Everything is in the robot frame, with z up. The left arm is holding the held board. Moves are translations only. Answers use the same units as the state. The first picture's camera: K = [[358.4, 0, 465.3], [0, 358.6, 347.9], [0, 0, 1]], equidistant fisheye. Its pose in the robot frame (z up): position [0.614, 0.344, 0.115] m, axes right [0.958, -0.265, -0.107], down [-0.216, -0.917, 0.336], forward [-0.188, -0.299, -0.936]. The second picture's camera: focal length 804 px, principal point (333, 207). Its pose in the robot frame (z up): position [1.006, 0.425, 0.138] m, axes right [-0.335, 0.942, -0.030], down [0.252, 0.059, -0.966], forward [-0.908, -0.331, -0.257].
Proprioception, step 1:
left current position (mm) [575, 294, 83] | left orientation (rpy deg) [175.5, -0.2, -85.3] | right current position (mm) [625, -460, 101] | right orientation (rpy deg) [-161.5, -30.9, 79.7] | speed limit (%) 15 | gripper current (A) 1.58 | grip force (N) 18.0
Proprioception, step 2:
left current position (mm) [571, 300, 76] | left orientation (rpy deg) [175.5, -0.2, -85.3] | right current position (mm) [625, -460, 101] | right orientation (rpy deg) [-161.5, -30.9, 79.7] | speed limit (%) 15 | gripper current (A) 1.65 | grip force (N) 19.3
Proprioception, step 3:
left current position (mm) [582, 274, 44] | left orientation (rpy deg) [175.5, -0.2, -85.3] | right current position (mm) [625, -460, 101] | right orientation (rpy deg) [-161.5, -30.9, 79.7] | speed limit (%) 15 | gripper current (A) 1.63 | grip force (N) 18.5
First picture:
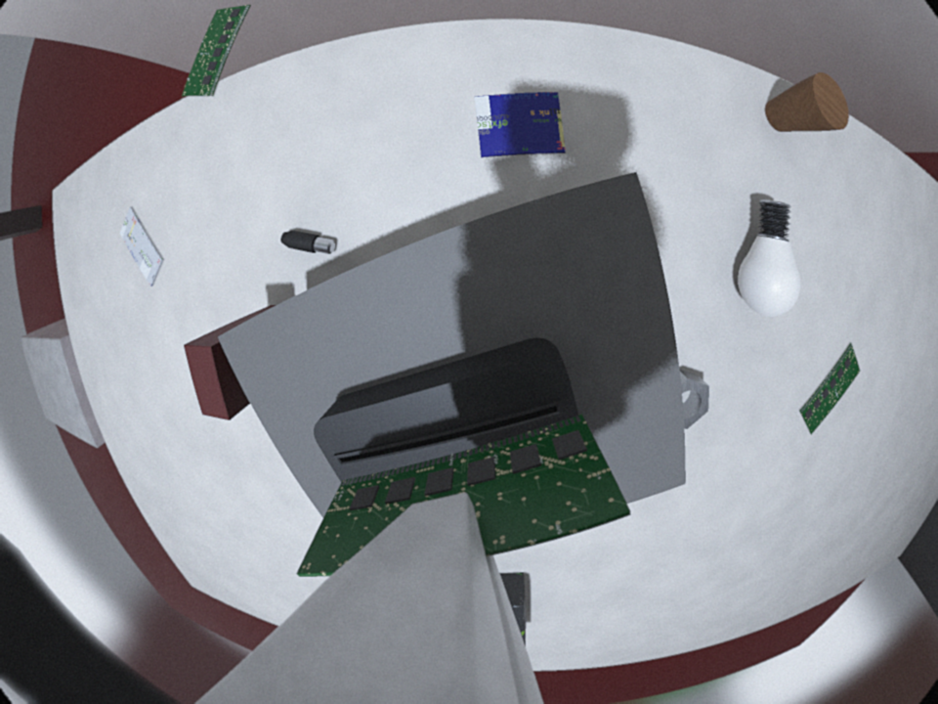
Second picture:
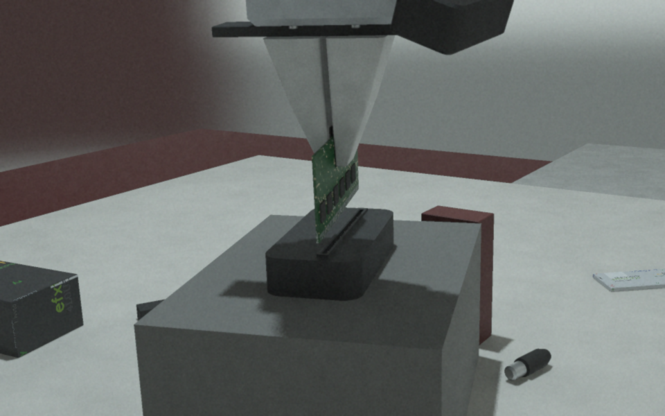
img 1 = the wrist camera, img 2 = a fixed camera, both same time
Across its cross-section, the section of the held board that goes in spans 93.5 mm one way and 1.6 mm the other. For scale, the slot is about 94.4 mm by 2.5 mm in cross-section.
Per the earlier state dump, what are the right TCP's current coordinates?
[625, -460, 101]
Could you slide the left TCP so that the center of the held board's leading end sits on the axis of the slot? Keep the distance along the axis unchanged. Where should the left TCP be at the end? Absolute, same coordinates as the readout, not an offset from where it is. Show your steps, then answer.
Now at [582, 274, 44]
Move by [-8, 0, 0]
x: 582 - 8 = 574
y: 274 + 0 = 274
z: 44 + 0 = 44
=> [574, 274, 44]
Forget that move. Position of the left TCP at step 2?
[571, 300, 76]
